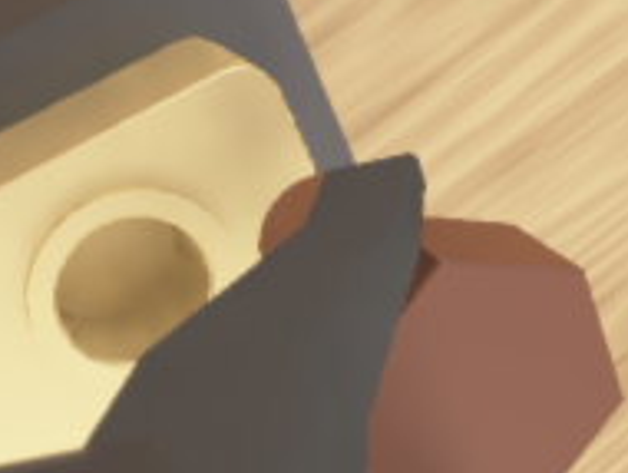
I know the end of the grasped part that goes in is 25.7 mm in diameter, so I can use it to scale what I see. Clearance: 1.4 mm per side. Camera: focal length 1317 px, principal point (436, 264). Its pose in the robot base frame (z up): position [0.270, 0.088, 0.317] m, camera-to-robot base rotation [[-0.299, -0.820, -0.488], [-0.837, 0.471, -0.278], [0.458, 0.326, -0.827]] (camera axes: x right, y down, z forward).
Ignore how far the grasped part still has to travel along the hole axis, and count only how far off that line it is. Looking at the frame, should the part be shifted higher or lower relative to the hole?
Lower
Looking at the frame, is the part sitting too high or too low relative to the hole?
Too high
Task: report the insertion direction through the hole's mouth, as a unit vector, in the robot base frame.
[0.00, 0.00, -1.00]
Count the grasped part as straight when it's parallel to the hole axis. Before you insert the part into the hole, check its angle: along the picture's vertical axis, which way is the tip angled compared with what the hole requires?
Down
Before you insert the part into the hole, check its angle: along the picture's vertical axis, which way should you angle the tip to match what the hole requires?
Up
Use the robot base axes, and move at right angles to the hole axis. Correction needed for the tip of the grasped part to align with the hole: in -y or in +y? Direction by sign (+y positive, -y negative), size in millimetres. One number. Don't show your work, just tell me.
33.0
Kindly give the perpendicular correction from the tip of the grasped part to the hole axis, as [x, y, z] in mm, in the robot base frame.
[1.0, 33.0, 0.0]
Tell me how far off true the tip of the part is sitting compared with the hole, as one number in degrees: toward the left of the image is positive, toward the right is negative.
-6°
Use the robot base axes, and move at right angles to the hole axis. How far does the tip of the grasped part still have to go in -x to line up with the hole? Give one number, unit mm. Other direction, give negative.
-1.0
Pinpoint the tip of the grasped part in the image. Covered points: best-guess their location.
(325, 239)
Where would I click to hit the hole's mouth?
(136, 292)
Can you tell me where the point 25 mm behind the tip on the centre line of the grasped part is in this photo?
(369, 281)
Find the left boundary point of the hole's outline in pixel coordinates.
(58, 306)
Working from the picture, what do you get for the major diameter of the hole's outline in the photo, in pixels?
158
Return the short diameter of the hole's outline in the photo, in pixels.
140
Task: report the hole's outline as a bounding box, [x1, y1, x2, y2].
[57, 218, 211, 363]
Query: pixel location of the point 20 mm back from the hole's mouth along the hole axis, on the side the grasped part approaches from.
(167, 332)
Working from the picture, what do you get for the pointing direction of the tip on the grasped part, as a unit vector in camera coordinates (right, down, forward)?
[-0.36, -0.30, 0.89]
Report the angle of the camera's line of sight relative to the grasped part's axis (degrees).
23
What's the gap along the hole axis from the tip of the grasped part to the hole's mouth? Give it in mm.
15.6 mm
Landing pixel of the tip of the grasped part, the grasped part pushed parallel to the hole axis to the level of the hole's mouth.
(294, 213)
